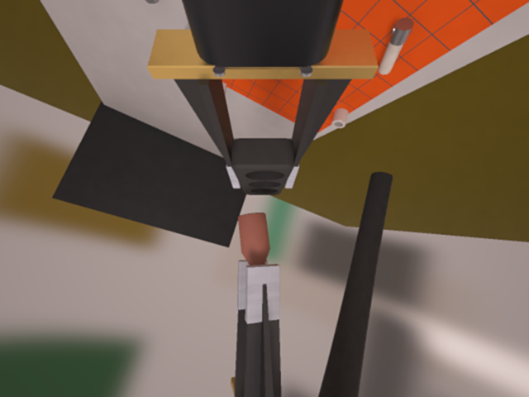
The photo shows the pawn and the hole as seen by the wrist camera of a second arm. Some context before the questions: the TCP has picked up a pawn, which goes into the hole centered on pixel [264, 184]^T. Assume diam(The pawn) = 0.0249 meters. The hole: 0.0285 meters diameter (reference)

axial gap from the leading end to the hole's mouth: 26.0 mm
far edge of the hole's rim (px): [264, 187]
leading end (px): [251, 215]
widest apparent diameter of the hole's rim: 33 px
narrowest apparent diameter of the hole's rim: 7 px
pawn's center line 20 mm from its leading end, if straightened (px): [251, 238]
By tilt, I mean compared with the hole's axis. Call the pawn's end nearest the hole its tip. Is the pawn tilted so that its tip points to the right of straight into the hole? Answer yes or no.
no
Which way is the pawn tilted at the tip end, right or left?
Left
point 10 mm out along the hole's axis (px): [264, 196]
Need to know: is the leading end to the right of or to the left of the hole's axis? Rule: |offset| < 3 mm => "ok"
left
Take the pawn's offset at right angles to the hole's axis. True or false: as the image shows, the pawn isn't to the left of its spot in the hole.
False
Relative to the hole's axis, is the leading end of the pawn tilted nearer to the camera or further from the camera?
further
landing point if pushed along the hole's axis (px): [252, 186]
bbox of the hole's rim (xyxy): [248, 181, 280, 187]
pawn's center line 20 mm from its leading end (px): [254, 237]
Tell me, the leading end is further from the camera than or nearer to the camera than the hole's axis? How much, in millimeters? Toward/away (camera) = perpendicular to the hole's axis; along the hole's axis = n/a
Hard to tell from this view: probably between 7.0 mm nearer and 11.0 mm further. I'd look again from closer, or from another side.
